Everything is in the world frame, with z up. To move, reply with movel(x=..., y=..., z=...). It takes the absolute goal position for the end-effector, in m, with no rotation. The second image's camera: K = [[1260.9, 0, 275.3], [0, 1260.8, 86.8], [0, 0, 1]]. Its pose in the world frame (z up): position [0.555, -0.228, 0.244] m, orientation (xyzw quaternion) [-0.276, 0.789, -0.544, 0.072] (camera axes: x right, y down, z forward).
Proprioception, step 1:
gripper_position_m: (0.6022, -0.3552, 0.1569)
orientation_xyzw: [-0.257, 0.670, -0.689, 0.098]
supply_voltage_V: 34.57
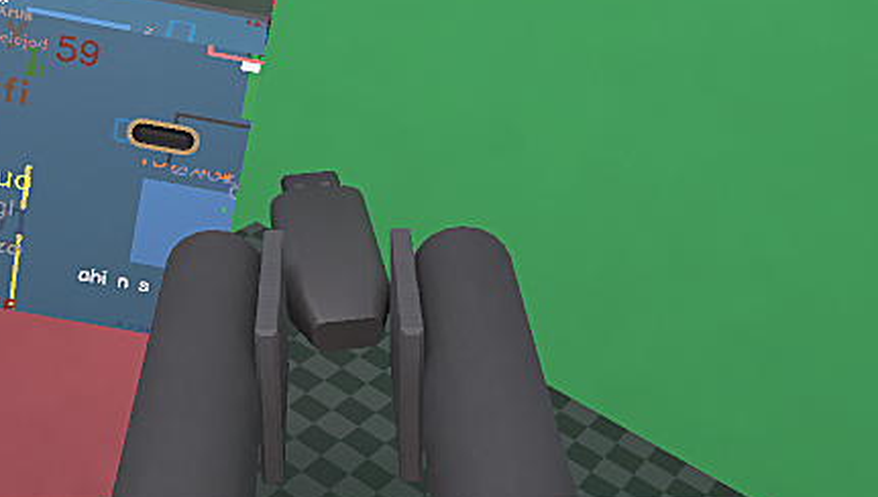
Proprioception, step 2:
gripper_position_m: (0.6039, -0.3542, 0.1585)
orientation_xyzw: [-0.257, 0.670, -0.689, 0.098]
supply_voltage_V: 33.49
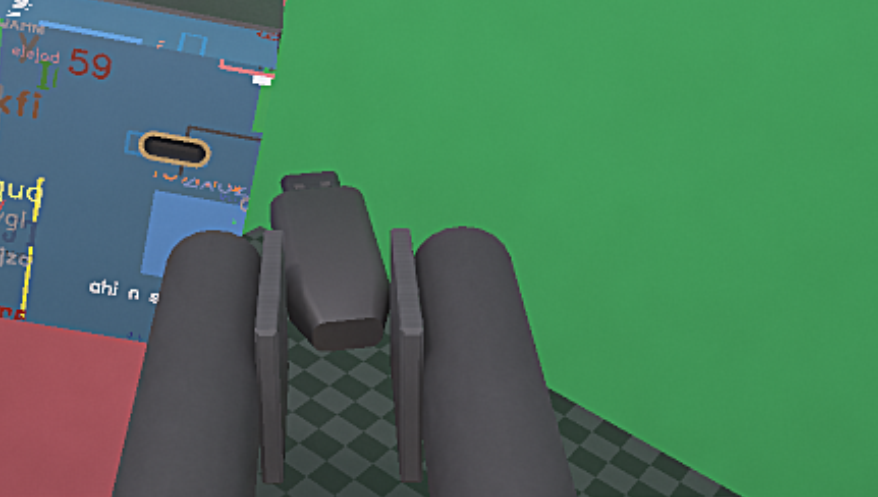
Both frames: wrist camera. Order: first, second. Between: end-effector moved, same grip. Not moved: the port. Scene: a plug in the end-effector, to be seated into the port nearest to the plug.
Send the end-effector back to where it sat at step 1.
movel(x=0.6022, y=-0.3552, z=0.1569)

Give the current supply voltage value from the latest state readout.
33.49 V

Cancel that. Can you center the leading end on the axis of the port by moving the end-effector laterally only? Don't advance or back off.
movel(x=0.6209, y=-0.3444, z=0.1584)
